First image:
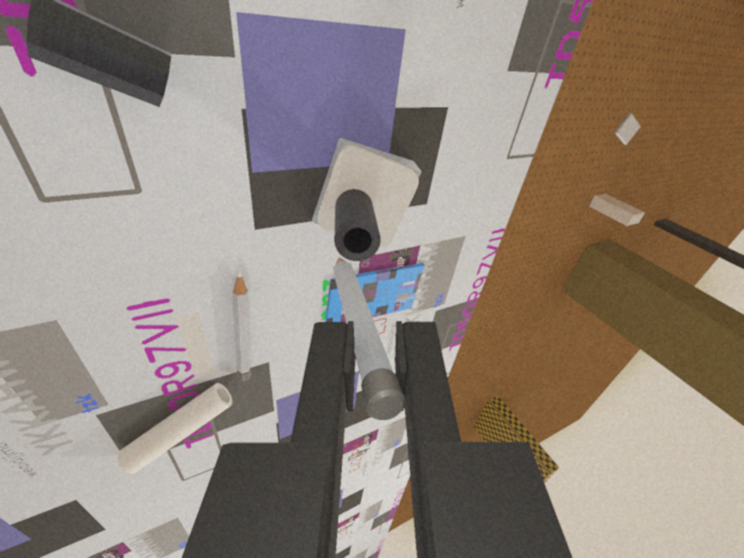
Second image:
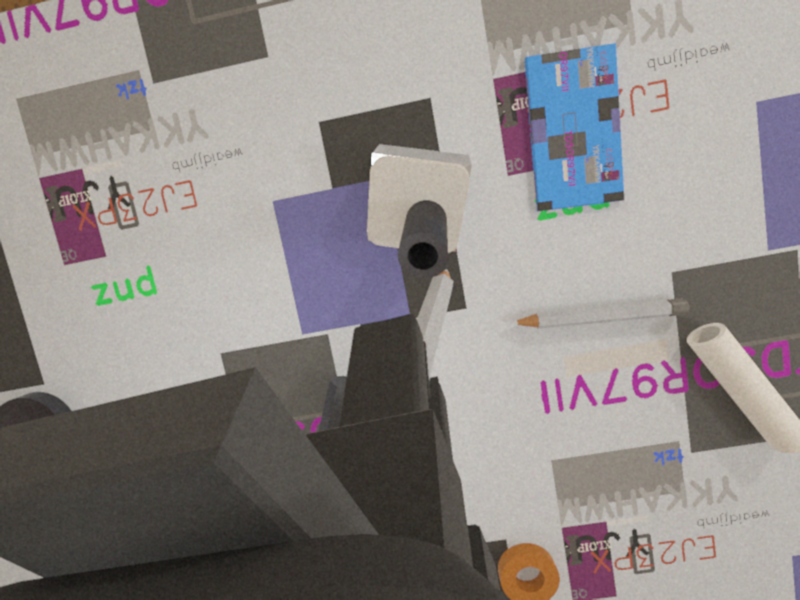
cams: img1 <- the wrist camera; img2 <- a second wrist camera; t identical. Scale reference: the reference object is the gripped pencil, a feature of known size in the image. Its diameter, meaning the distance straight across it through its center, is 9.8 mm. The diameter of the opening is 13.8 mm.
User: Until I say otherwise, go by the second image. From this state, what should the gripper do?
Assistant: Swing the gripped pencil's rear end 7° right and 5° to the far side, pivoting on its leading end. Shift the gripped pencil 10.8 mm left and 6.8 mm to the near side. Then push it straight in.
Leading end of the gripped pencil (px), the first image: [338, 257]
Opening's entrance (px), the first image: [357, 240]
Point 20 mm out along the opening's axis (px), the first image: [359, 260]
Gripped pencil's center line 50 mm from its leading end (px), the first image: [354, 307]
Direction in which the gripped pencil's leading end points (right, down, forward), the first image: [-0.20, -0.42, 0.89]
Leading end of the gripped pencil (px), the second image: [446, 270]
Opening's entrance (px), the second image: [422, 256]
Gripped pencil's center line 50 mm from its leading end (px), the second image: [429, 325]
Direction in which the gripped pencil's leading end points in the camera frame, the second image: [0.22, -0.43, 0.87]
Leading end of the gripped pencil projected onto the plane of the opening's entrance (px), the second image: [446, 270]
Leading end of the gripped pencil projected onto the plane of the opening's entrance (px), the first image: [338, 257]
